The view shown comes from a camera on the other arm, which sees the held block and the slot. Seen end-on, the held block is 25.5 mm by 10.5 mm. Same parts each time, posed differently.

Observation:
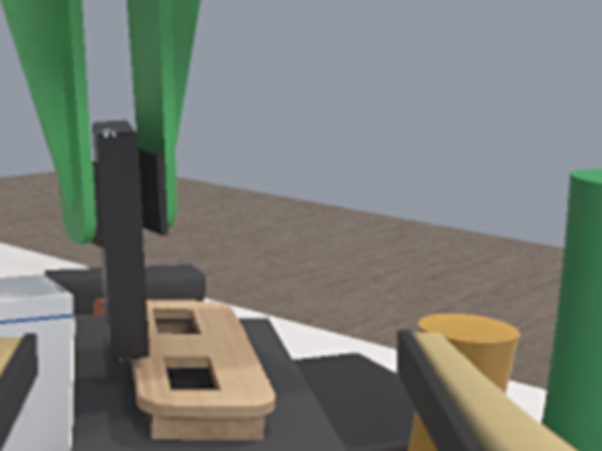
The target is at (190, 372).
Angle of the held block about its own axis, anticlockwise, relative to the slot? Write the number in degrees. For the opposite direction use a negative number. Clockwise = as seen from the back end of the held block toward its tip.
+2
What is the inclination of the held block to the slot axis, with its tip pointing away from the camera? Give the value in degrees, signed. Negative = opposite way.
+1
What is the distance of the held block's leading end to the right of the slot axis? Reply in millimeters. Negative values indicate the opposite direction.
-18

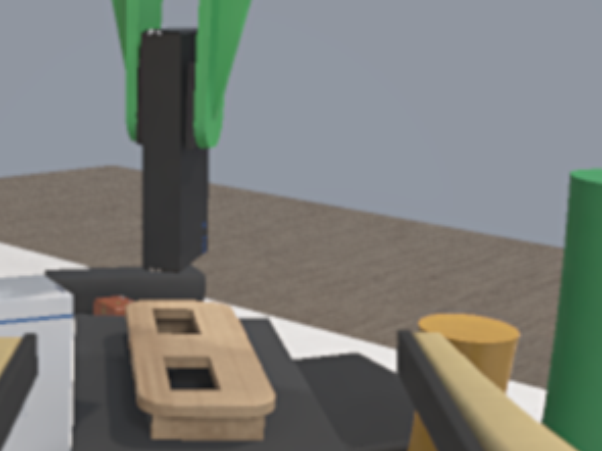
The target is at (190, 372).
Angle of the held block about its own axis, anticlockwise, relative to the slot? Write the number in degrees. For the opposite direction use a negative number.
-23
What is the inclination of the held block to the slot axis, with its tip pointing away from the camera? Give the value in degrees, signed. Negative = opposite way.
0
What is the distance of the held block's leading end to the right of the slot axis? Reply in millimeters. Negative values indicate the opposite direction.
-5

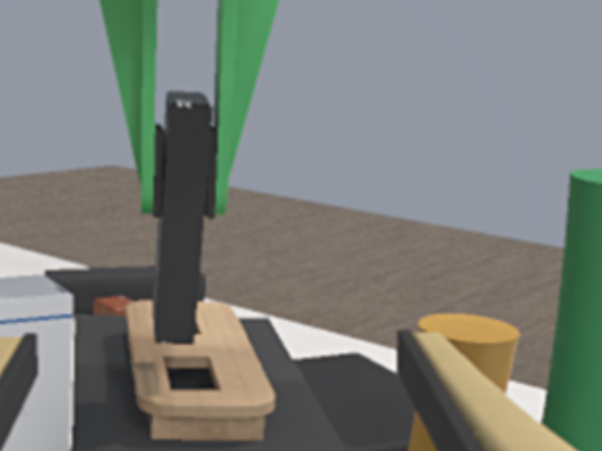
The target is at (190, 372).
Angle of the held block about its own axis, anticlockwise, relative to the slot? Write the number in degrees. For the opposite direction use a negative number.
-2
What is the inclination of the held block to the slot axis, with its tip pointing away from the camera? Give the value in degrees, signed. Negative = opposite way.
+2
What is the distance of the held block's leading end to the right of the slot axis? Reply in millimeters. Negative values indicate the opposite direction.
-6

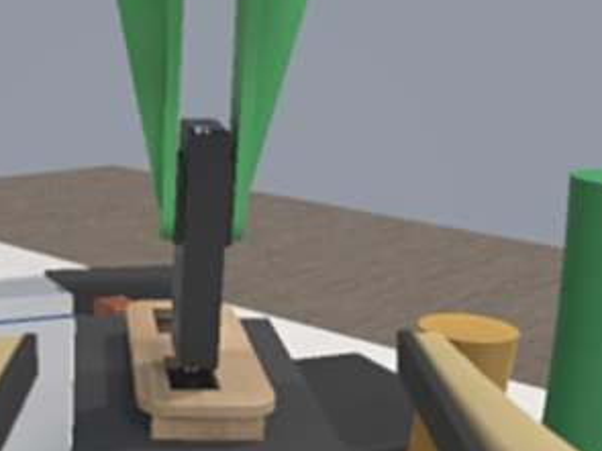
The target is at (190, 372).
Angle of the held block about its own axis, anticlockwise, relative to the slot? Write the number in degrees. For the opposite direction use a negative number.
0
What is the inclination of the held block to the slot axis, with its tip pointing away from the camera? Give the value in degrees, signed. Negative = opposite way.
0
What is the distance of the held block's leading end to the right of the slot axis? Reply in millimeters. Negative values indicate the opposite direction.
0

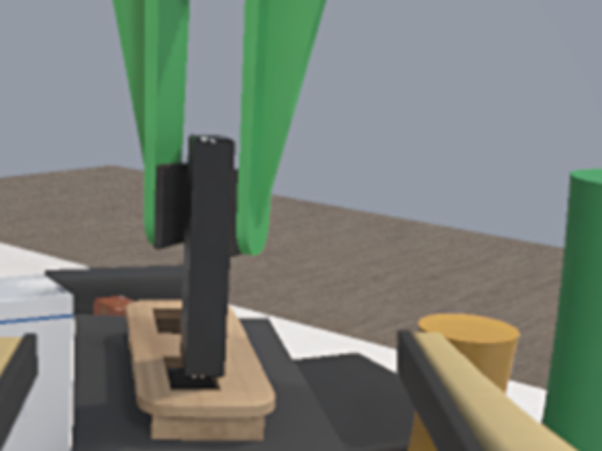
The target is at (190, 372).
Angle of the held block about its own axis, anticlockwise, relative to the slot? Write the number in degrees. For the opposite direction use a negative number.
-2
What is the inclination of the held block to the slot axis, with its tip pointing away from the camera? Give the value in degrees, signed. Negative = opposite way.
-5
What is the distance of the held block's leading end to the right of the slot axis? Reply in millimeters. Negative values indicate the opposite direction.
+3

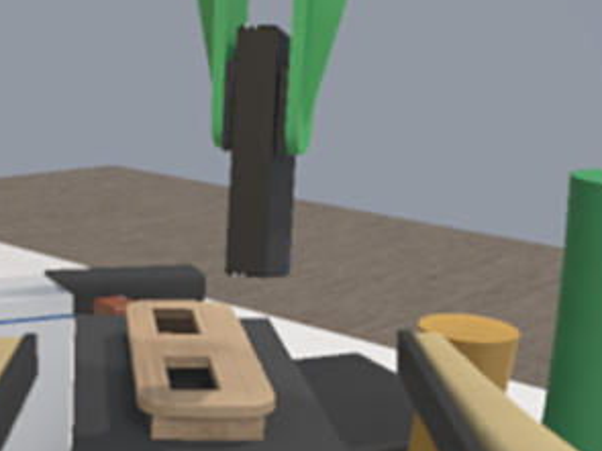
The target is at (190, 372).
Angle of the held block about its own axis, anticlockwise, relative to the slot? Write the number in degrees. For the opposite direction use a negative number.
-25
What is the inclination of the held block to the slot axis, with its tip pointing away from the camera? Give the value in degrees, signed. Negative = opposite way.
-12
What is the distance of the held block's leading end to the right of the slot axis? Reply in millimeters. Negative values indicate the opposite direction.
+16
